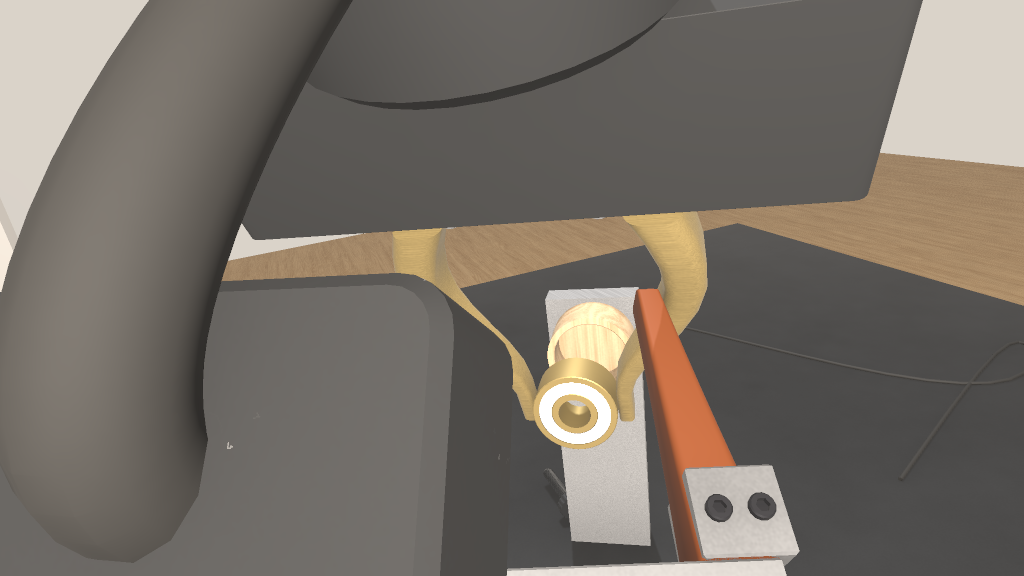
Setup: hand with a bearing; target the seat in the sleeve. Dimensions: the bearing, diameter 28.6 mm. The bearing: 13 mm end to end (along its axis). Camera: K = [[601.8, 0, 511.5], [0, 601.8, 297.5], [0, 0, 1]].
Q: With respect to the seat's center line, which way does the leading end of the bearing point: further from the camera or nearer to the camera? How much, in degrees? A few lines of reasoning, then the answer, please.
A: Leading end at (578, 393)
10 mm back along its center line: (575, 408)
If it were straight, that would be at (575, 408)
The difference has a component of 0.0 px nearer to the camera
At about 2.48 px/mm, that's 0.0 / 2.48 = 0.0 mm
Its tail end leans asin(0.0 / 10) = 0° that way
So: 0°

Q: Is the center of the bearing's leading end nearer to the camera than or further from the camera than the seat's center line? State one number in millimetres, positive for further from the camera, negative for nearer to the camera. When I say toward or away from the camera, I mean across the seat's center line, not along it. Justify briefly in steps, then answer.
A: Leading end at (578, 393), seat at (590, 358)
Gap along the axis ≈ 26.9 mm
Pushed straight in, it lands at (586, 357)
Its miss has a component of 0.5 px further from the camera
Scale that way ≈ 2.22 px/mm
Offset = 0.5 / 2.22 = 0.2 mm
So: +0.2

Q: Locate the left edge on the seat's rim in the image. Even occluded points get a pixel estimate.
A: (554, 350)

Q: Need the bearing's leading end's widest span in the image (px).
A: 81 px

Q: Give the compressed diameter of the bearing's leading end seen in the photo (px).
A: 68 px

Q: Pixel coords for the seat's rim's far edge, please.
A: (584, 389)

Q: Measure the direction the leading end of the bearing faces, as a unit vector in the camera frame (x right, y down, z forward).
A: [0.21, -0.38, 0.90]

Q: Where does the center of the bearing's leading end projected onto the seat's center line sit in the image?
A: (583, 393)
